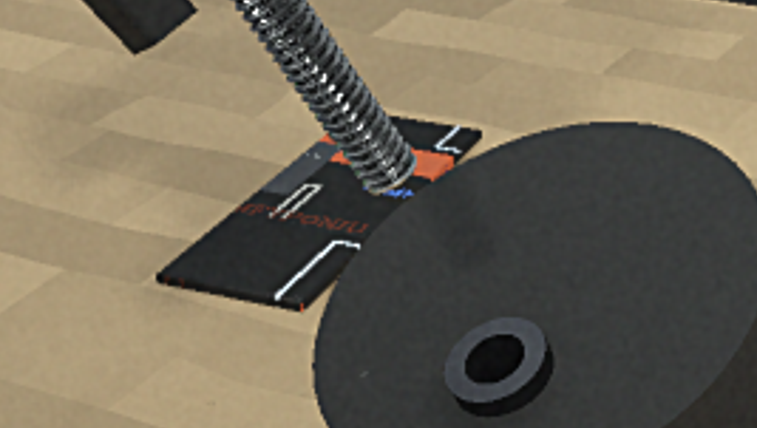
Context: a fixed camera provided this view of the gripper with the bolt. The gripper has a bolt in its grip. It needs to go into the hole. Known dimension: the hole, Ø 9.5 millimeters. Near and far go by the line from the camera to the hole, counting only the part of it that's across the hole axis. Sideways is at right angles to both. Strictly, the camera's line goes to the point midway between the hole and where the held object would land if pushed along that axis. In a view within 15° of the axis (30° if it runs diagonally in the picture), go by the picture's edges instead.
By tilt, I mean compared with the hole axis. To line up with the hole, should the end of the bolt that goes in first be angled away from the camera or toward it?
away

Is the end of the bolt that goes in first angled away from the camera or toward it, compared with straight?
toward

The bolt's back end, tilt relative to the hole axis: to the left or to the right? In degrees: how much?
left, 5°

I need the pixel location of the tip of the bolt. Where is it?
(393, 175)

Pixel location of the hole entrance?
(494, 359)

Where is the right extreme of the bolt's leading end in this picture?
(417, 158)

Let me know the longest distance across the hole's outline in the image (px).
65 px

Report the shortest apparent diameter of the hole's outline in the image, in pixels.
45 px

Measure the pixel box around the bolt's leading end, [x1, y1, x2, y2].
[368, 155, 418, 195]

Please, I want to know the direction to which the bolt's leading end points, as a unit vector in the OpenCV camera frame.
[0.49, 0.69, 0.53]

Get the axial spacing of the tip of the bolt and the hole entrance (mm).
38.7 mm

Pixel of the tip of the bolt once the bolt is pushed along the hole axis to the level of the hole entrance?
(501, 360)
